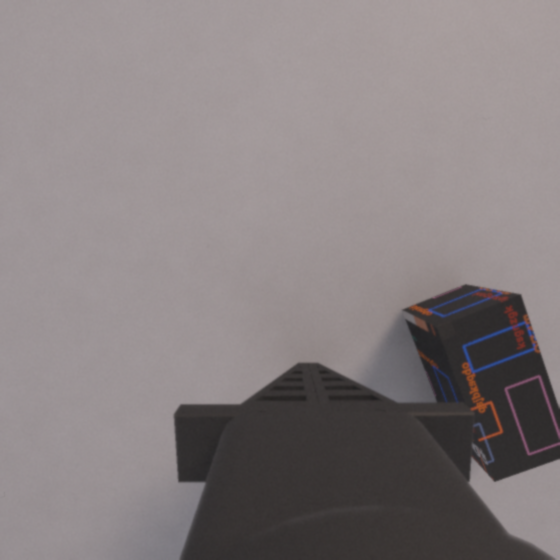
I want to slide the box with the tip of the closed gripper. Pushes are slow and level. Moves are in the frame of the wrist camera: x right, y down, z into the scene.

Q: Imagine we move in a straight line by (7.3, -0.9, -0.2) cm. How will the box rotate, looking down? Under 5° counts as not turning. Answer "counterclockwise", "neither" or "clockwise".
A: clockwise

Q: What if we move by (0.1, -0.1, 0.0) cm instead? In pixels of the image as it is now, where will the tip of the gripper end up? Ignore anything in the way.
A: (309, 371)

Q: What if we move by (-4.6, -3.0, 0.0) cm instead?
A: (210, 309)

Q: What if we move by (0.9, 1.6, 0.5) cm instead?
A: (326, 402)

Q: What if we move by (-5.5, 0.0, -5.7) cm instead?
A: (114, 451)
